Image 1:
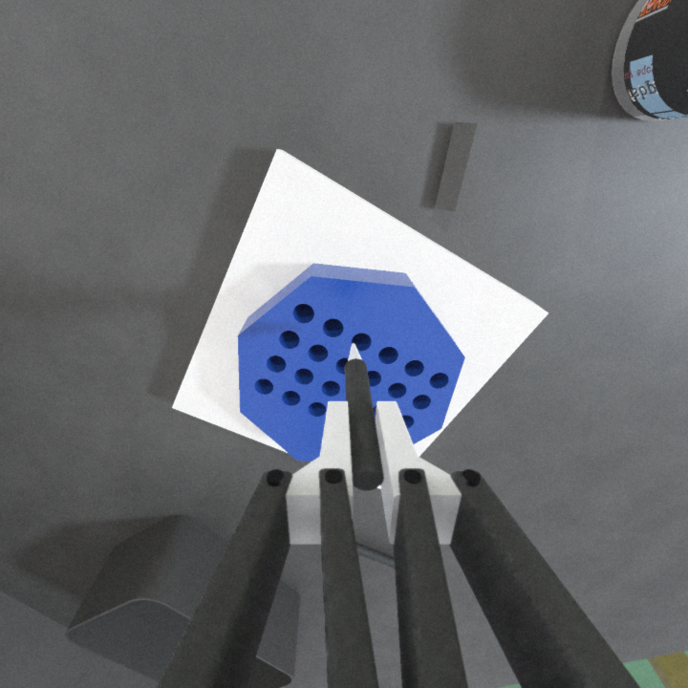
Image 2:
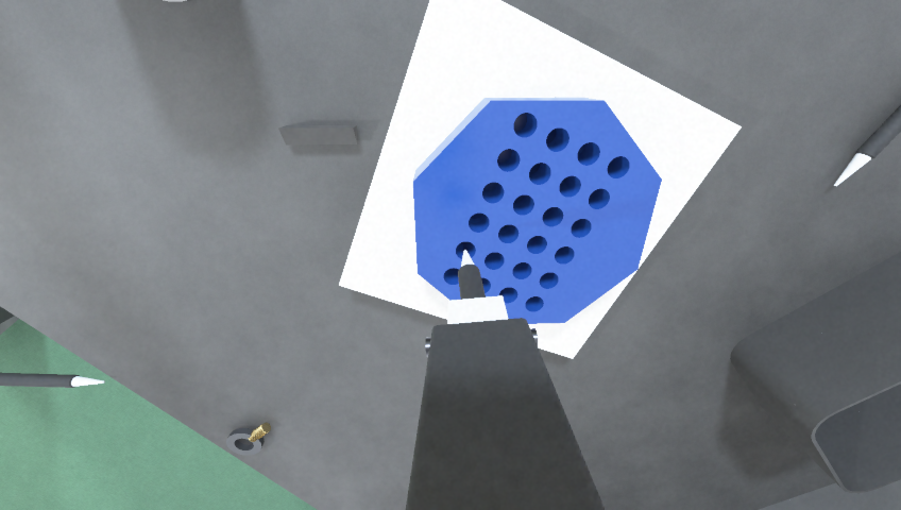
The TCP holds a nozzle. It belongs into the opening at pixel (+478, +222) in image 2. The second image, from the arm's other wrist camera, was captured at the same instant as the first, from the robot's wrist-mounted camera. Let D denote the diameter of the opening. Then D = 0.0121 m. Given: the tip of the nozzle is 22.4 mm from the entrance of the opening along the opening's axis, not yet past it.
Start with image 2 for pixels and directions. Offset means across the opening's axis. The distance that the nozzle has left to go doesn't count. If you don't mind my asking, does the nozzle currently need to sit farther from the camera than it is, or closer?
closer

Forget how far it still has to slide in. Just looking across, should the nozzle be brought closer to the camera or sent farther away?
closer

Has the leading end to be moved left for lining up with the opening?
No

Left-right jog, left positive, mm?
-10.7 mm
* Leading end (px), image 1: (353, 344)
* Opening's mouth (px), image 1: (361, 342)
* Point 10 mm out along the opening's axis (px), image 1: (362, 350)
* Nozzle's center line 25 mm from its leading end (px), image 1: (355, 369)
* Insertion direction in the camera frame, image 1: [0.00, -0.48, 0.88]
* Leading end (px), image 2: (465, 251)
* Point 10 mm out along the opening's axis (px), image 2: (480, 229)
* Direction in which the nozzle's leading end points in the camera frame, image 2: [-0.04, -0.45, 0.89]
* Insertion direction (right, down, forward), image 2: [-0.04, -0.45, 0.89]
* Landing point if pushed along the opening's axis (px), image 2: (462, 234)
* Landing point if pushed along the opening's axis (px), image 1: (351, 326)

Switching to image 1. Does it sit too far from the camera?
No.

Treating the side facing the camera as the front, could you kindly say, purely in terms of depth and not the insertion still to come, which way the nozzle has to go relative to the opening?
Toward the back
